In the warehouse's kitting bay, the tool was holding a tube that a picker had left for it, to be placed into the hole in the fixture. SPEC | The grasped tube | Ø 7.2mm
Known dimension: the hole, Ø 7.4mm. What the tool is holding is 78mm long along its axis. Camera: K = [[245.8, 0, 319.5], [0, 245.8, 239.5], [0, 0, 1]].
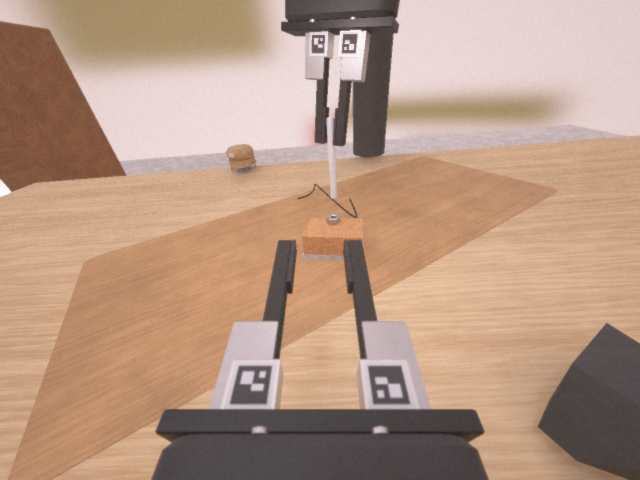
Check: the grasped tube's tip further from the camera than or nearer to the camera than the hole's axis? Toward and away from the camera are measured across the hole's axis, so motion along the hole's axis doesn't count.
nearer

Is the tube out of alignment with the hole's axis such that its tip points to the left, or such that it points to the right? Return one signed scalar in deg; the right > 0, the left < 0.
1

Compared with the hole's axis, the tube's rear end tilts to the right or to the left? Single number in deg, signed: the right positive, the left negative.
-1
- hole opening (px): (333, 216)
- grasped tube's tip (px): (334, 197)
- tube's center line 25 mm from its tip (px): (332, 174)
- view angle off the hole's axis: 67°
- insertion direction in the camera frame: [0.06, 0.88, 0.47]
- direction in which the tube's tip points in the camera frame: [0.07, 0.89, 0.45]
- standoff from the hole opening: 28 mm
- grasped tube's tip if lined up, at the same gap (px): (332, 193)
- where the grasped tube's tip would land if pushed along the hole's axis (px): (334, 221)
